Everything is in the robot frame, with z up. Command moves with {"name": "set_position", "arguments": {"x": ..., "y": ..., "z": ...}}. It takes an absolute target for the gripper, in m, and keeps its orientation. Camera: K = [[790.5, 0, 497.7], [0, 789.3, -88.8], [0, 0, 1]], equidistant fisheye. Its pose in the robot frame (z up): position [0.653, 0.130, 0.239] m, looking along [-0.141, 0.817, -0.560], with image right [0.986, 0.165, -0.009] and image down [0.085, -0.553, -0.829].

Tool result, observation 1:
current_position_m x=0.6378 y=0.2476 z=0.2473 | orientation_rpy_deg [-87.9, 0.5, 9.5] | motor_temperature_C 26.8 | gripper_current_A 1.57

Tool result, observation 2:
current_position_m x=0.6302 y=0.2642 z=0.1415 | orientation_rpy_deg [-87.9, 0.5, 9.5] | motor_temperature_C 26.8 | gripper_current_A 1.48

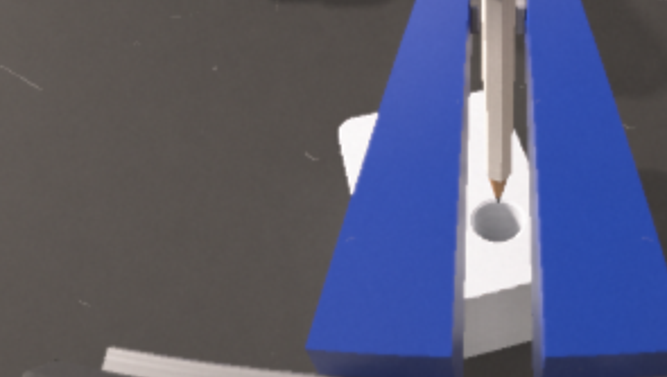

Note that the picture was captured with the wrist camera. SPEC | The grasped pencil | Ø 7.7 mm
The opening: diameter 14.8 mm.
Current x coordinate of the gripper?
0.6302 m
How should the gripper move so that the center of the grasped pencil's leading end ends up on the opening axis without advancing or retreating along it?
{"name": "set_position", "arguments": {"x": 0.6303, "y": 0.2627, "z": 0.1415}}
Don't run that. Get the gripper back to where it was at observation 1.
{"name": "set_position", "arguments": {"x": 0.6378, "y": 0.2476, "z": 0.2473}}
